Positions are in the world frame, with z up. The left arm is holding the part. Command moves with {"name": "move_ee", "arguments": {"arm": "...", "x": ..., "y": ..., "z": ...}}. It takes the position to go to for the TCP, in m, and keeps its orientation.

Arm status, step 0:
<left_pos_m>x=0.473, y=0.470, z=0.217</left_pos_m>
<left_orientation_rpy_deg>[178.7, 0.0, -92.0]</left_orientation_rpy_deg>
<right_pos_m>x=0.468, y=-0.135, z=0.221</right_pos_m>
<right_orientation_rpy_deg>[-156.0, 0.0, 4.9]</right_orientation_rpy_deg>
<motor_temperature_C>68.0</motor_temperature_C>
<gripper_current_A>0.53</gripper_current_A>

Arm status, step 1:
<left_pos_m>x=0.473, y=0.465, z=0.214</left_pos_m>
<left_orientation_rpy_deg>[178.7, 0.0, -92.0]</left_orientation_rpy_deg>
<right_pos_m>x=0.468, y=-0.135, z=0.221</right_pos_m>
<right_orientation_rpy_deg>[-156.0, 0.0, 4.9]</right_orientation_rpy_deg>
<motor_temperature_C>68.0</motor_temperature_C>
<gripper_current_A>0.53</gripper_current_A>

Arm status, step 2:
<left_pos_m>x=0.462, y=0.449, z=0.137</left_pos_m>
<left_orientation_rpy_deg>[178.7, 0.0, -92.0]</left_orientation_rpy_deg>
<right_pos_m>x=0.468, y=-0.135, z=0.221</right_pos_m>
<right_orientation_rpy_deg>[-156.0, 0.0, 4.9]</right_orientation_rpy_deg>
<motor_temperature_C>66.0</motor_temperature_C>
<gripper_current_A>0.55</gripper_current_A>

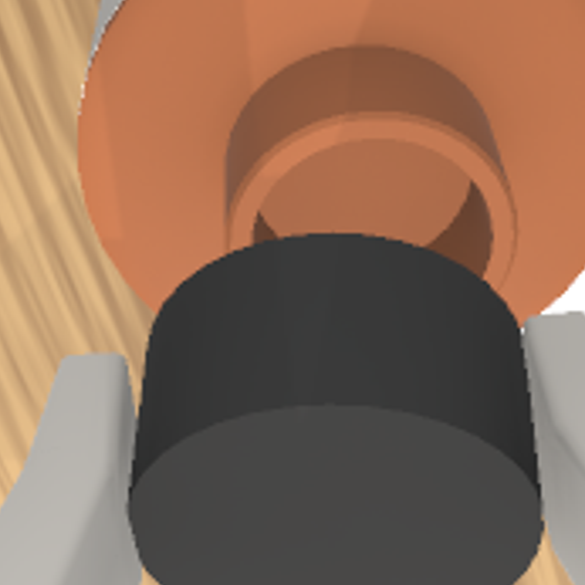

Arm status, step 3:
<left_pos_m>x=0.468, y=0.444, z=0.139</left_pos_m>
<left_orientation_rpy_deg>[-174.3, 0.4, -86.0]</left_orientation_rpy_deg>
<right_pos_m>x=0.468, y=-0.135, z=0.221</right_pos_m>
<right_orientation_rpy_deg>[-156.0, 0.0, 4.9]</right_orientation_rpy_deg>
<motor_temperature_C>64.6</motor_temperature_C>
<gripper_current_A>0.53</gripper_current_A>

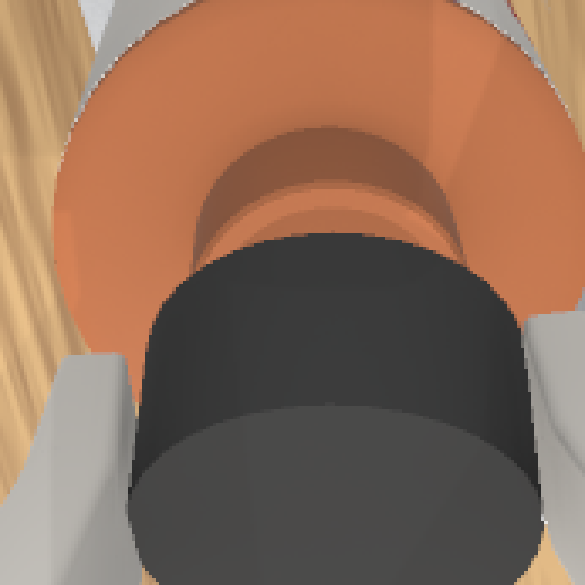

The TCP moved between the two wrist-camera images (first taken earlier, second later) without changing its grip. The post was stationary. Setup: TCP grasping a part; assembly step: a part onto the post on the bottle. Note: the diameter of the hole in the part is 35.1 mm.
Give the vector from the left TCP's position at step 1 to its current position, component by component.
x=-0.005, y=-0.021, z=-0.075
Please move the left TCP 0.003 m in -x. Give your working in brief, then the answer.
Now at x=0.468, y=0.444, z=0.139
Move by x=-0.003, y=0.000, z=0.000
x: 0.468 - 0.003 = 0.465
y: 0.444 + 0.000 = 0.444
z: 0.139 + 0.000 = 0.139
=> {"name": "move_ee", "arguments": {"arm": "left", "x": 0.465, "y": 0.444, "z": 0.139}}
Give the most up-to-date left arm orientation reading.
[-174.3, 0.4, -86.0]
